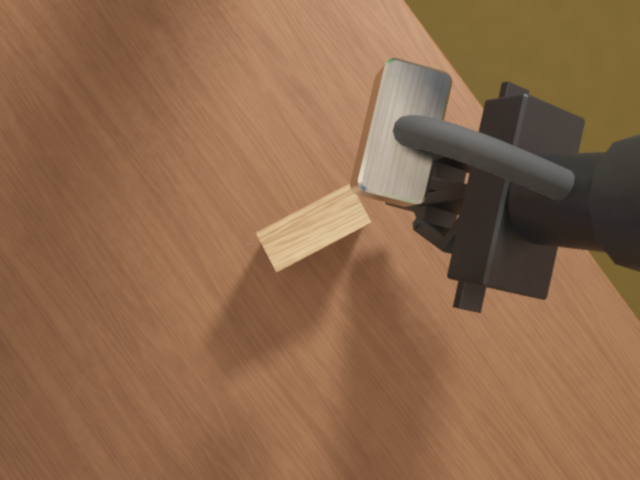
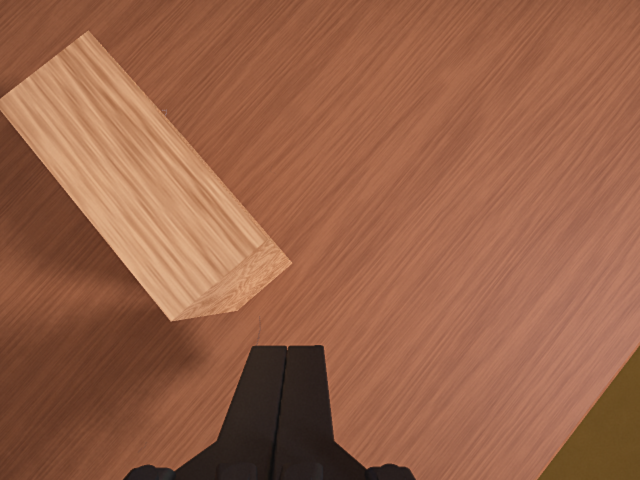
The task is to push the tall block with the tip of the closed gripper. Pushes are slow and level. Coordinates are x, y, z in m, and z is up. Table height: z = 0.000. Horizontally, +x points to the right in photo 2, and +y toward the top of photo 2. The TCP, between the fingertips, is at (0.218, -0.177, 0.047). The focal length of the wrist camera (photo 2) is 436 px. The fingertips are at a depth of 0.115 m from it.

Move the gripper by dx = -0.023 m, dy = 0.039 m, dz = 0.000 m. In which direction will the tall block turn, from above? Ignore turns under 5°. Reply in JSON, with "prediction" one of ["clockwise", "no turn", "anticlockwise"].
{"prediction": "no turn"}
